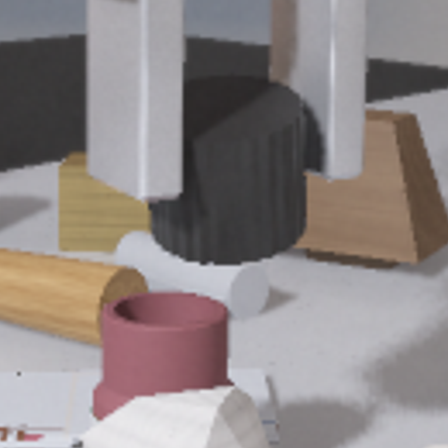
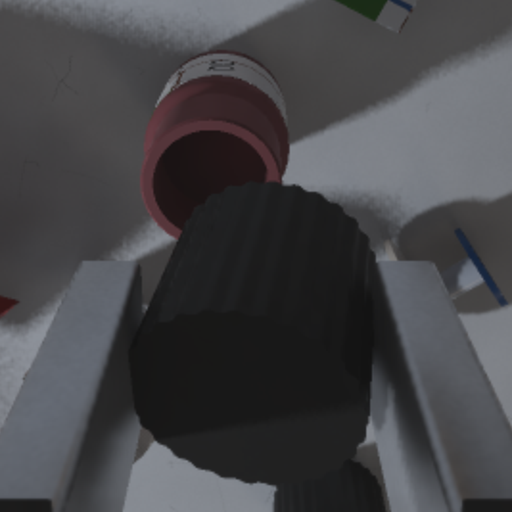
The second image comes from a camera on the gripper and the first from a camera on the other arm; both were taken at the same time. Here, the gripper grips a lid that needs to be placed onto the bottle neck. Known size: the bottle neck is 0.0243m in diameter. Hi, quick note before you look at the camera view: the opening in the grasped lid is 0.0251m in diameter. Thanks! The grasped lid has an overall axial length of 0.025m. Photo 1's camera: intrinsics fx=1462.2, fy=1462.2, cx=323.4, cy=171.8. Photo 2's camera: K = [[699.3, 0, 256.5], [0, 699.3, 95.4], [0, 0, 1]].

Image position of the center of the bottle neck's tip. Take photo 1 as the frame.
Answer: (165,308)
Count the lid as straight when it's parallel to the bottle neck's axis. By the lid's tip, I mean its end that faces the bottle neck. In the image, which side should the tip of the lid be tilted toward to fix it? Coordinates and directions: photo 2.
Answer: Left
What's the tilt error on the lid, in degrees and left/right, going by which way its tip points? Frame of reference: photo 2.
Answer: 10° right
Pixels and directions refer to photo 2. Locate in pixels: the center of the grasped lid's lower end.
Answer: (276,263)
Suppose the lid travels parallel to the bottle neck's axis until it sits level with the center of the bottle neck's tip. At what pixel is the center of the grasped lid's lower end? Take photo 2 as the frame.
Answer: (273,215)
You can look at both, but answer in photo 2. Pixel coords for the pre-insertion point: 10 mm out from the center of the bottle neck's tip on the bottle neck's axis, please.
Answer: (207,211)
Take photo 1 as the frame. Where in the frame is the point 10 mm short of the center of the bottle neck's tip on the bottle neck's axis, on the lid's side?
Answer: (165,258)
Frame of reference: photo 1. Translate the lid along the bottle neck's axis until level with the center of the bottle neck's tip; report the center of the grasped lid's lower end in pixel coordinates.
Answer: (228,308)
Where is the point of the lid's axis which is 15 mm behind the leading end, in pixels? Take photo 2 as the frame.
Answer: (257,340)
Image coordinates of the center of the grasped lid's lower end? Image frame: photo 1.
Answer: (229,225)
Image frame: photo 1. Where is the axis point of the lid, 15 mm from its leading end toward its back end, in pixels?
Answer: (225,155)
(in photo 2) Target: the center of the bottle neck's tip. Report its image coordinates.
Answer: (211,185)
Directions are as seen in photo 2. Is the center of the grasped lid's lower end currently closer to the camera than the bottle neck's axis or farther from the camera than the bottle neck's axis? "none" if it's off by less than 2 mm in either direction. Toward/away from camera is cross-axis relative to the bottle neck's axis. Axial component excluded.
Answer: Farther
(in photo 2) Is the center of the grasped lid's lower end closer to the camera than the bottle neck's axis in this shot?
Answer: No
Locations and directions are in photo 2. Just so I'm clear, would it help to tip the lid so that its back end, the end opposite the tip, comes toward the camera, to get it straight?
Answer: Yes
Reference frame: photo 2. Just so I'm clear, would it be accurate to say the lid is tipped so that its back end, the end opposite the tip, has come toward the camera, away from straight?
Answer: No
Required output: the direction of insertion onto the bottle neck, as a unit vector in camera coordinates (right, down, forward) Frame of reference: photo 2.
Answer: [0.00, -0.28, 0.96]
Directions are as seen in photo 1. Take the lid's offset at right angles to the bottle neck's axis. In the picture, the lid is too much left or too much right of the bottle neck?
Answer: Too much right
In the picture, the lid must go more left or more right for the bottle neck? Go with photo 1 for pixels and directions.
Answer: More left
